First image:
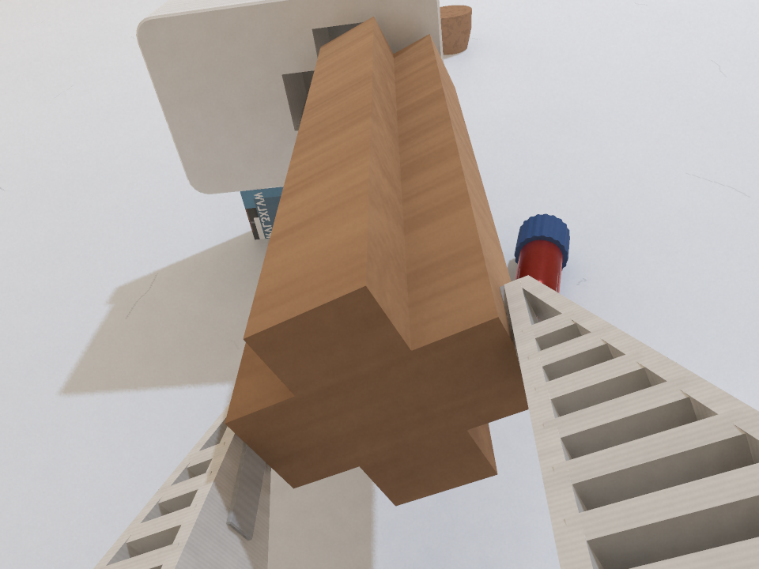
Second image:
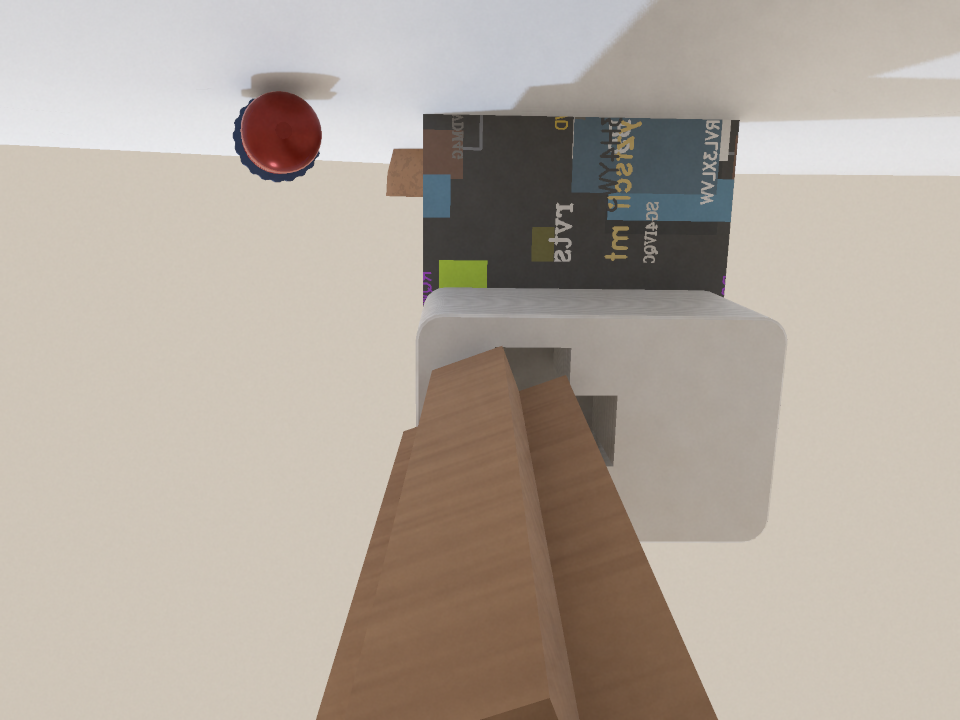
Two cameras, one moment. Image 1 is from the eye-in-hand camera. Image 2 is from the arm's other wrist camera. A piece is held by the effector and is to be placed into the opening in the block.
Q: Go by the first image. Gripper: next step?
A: Twist the piece 21 deg clockwise, as seen from its back end. Move the piece 7.6 mm left and 2.5 mm away from the camera. Then push it straight in.
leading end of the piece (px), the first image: (381, 94)
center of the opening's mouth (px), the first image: (354, 95)
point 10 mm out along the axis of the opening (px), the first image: (352, 108)
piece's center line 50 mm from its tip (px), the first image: (381, 175)
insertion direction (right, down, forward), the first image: [0.03, -0.61, 0.79]
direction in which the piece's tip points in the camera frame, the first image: [0.00, -0.60, 0.80]
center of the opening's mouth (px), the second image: (530, 431)
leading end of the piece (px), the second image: (496, 436)
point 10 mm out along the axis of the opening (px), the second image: (535, 445)
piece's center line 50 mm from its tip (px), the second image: (502, 536)
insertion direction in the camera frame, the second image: [-0.03, -0.23, 0.97]
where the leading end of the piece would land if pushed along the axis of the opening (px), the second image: (495, 432)
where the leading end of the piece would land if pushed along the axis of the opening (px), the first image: (381, 90)

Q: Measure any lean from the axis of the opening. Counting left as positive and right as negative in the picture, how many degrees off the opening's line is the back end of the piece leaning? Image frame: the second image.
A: 2°
